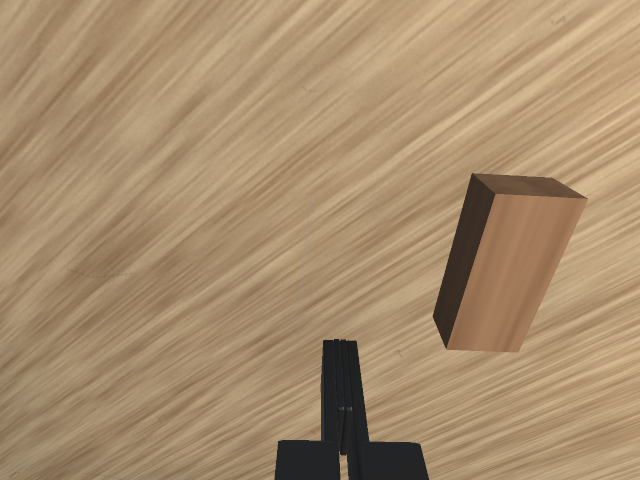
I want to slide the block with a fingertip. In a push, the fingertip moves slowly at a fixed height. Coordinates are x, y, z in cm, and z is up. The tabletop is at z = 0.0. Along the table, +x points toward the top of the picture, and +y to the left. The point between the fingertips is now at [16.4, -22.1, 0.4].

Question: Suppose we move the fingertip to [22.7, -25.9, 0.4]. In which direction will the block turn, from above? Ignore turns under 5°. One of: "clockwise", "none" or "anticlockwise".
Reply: clockwise

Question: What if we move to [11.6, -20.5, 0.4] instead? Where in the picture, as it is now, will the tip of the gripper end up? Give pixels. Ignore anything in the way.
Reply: [295, 445]

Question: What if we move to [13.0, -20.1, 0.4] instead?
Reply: [285, 423]
